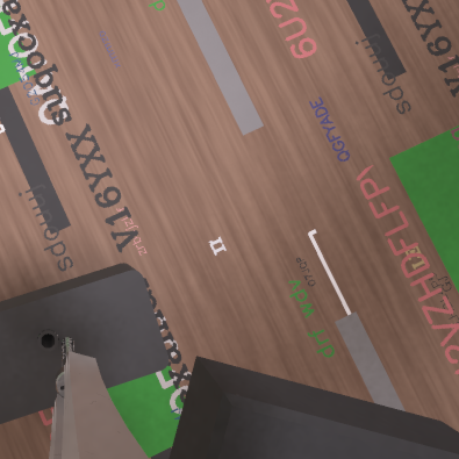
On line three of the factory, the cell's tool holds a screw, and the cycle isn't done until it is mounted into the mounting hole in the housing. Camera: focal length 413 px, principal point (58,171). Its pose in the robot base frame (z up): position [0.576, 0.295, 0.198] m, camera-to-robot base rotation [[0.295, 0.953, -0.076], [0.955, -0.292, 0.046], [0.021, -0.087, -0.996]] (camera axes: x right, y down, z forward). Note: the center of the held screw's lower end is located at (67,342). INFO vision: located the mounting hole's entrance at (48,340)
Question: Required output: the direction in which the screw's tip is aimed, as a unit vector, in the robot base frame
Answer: [-0.08, 0.05, -1.00]
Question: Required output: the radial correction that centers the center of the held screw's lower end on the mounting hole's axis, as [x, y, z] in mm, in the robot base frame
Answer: [-2.3, -7.6, 0.0]
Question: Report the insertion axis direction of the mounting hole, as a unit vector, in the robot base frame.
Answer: [0.00, 0.00, -1.00]
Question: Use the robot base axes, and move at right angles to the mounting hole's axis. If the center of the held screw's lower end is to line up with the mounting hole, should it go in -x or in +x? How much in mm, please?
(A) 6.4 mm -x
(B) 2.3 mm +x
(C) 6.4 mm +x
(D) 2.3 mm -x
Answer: D
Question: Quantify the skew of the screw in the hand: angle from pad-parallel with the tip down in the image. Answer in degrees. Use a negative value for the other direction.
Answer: 0
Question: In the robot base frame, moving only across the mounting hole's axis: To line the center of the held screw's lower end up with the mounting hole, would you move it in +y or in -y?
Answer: -y
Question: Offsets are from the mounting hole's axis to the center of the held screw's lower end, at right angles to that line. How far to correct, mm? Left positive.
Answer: 7.9 mm
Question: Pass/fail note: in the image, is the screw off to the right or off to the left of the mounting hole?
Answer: Off to the right
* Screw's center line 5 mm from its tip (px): (68,348)
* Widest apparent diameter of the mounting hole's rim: 15 px
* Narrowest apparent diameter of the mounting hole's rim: 14 px
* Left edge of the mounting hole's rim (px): (41,341)
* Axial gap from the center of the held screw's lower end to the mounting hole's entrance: 2.8 mm
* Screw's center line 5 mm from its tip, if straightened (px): (68,347)
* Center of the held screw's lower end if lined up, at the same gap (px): (48,343)
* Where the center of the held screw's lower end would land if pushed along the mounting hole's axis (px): (67,340)
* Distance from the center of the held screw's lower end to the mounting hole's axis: 7.9 mm
